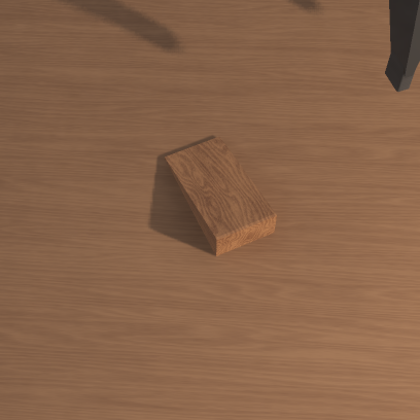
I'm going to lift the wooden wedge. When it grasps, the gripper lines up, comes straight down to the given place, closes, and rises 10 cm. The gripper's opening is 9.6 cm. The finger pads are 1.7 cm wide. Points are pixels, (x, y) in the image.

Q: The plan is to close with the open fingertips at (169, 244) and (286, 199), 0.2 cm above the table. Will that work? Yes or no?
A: Yes
